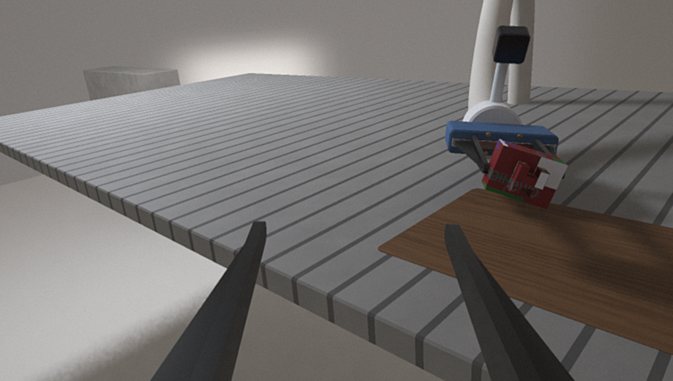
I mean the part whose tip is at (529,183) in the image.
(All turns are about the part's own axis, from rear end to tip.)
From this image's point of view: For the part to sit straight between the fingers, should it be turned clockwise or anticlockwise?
Anticlockwise
